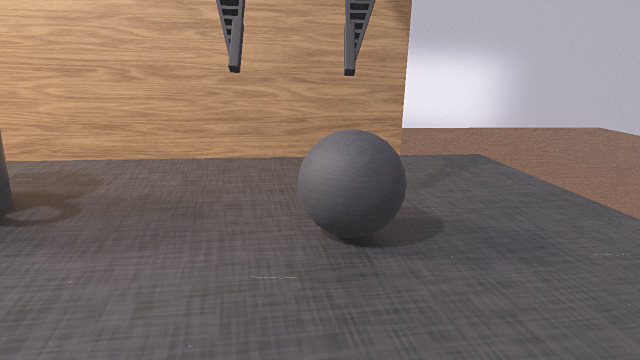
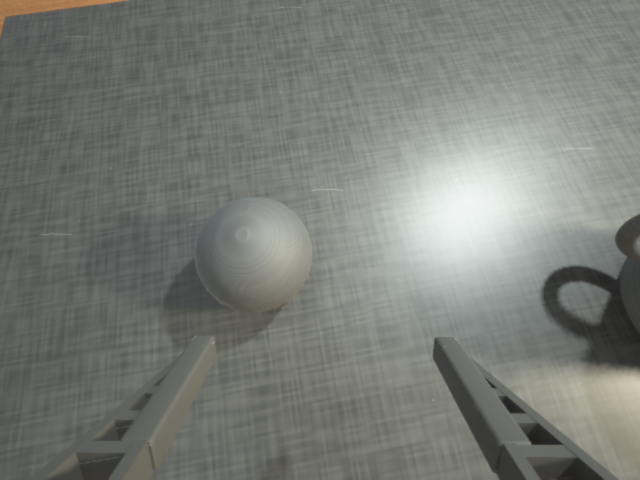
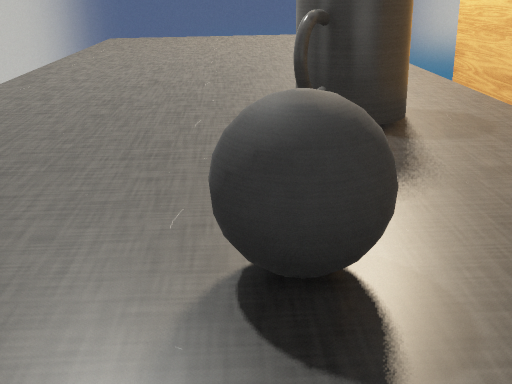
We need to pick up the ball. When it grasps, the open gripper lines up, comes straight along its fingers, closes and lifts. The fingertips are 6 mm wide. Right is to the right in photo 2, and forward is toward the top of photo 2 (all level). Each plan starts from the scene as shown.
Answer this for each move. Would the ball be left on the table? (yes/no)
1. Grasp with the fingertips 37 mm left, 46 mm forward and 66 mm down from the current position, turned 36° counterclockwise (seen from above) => no
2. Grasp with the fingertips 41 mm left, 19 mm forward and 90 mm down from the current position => yes
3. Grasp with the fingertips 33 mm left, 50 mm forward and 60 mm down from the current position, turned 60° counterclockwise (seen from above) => no
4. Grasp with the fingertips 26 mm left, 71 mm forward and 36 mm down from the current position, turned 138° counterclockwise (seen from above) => yes
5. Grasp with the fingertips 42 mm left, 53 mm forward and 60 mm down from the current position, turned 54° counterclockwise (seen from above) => no
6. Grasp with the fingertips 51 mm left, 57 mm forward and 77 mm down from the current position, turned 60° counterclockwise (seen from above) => no
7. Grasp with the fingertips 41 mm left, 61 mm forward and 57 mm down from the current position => no
